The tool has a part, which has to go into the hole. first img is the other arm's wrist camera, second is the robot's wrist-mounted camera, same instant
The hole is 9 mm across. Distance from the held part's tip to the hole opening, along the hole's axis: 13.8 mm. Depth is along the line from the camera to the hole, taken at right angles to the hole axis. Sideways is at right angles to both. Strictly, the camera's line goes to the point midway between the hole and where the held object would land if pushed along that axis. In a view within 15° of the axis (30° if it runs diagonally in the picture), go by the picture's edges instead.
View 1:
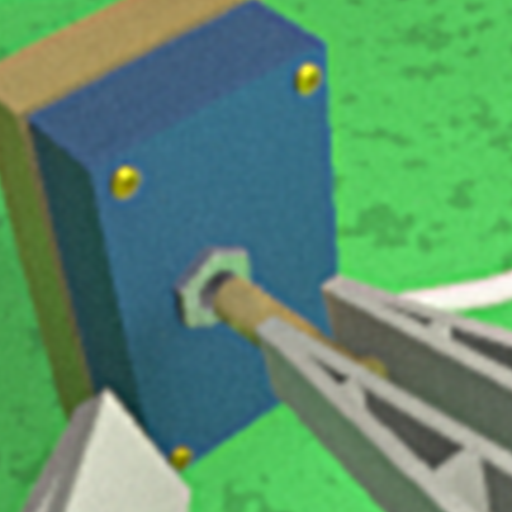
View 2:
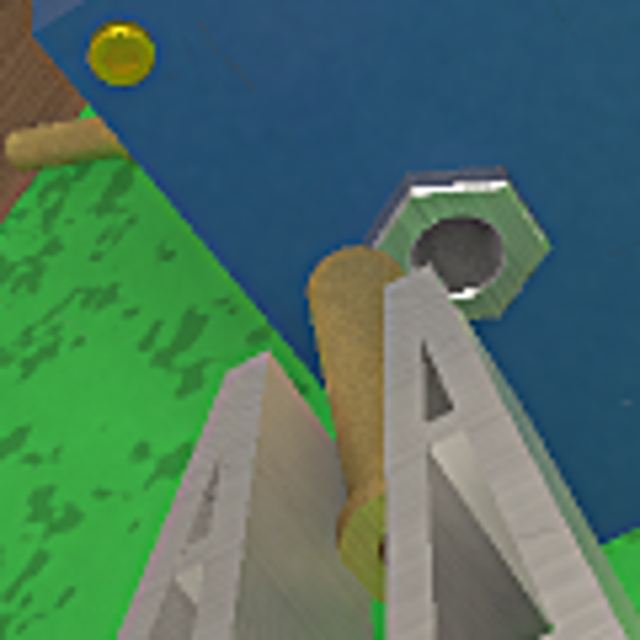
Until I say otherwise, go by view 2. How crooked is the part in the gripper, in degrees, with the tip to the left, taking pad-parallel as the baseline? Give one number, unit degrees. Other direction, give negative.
3

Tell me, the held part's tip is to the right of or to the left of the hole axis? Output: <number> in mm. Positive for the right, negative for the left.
-9.6

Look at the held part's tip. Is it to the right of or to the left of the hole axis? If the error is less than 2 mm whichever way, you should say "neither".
left

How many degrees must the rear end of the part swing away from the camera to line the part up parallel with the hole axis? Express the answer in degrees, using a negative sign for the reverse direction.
4

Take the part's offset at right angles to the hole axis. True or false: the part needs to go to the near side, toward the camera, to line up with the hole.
False
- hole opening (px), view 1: (217, 290)
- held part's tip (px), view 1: (231, 298)
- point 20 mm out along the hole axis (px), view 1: (284, 346)
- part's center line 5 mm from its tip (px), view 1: (249, 311)
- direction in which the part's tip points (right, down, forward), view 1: [-0.71, -0.46, 0.54]
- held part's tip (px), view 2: (356, 288)
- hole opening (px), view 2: (457, 257)
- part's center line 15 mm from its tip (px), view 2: (380, 390)
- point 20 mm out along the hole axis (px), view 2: (496, 390)
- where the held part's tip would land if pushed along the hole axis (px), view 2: (337, 200)
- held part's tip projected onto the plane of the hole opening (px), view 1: (184, 260)
